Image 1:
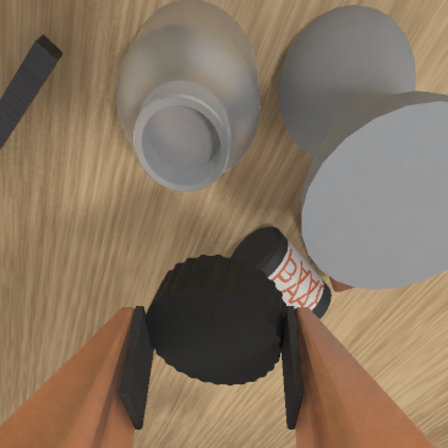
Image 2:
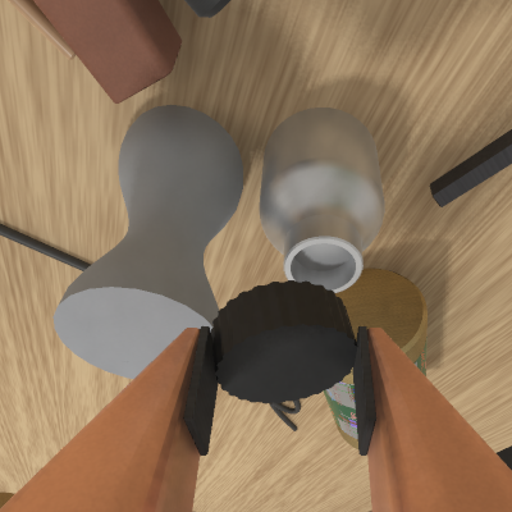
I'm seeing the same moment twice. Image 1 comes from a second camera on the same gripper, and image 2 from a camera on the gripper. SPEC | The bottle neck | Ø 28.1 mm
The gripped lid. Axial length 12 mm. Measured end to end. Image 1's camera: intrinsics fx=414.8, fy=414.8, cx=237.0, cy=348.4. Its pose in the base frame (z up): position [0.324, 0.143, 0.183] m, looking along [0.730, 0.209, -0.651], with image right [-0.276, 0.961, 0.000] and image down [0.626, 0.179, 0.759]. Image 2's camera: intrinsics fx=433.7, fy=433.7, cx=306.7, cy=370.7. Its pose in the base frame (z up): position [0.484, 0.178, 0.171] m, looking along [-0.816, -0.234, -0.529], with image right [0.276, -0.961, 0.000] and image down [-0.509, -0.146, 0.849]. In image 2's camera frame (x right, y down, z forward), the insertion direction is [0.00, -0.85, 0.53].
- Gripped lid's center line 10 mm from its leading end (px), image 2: (287, 361)
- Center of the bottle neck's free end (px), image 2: (323, 268)
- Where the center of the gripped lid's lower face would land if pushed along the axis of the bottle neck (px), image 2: (285, 214)
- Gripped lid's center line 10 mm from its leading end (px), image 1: (213, 335)
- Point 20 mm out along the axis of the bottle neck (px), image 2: (324, 313)
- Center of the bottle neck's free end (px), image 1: (181, 148)

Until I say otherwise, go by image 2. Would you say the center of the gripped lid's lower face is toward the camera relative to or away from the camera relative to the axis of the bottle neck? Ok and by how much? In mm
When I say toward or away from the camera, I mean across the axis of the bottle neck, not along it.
Toward, 22.7 mm
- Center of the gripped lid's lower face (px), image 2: (280, 328)
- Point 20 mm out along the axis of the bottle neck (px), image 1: (174, 182)
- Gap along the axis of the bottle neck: 43.7 mm
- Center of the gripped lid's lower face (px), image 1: (222, 308)

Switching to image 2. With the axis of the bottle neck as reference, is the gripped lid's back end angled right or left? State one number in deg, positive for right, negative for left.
11

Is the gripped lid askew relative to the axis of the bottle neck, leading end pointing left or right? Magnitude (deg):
Left, 11°

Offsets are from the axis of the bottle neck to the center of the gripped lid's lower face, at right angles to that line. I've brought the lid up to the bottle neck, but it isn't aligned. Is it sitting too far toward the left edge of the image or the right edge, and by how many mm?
The left edge, 12.5 mm
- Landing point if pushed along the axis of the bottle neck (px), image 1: (225, 217)

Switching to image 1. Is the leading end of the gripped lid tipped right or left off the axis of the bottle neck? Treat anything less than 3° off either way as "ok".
Right

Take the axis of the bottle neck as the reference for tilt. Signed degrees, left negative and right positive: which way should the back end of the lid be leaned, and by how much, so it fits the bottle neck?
+11°
